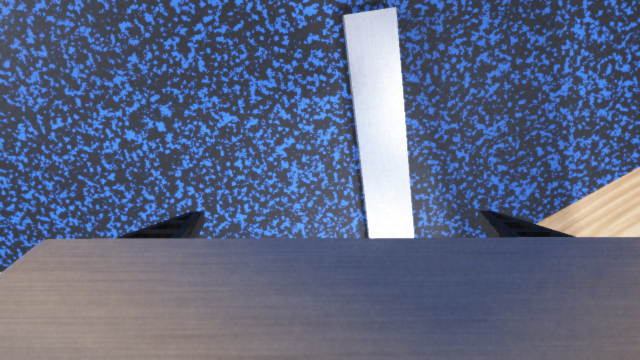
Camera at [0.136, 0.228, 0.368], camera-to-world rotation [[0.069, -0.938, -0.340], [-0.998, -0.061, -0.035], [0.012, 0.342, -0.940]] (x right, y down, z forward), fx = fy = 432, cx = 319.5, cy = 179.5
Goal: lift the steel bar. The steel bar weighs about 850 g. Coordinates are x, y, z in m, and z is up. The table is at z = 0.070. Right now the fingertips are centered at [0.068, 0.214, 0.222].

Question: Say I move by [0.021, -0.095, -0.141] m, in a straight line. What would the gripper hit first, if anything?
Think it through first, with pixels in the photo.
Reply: Path of the gripper's tip: [341, 216] to [472, 108]
Height above the table: 0.152 m to 0.011 m
After 0.164 m, a finger hits the steel bar at [390, 114].
Answer: The steel bar

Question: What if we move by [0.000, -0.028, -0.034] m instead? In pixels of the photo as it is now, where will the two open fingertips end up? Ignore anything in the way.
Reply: [286, 187] and [512, 187]

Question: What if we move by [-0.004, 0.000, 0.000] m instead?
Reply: [204, 226] and [475, 225]
